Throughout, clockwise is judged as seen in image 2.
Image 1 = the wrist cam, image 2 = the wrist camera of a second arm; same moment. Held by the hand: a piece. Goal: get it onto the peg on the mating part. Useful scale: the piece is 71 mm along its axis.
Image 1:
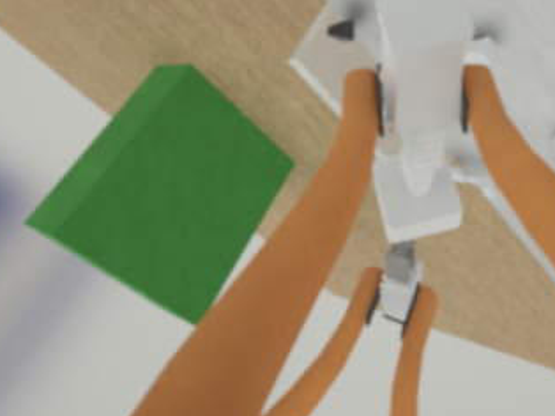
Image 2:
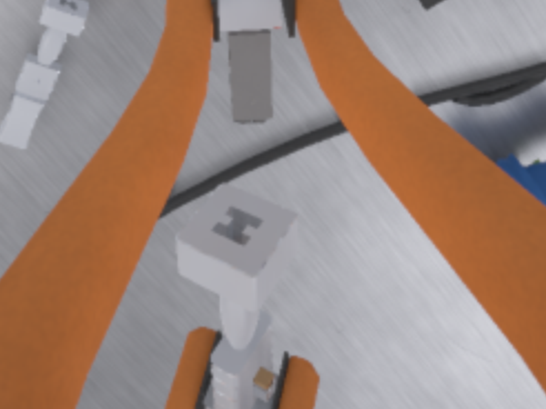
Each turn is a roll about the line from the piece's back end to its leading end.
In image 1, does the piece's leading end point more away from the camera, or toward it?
away

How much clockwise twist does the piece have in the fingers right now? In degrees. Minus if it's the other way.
+12
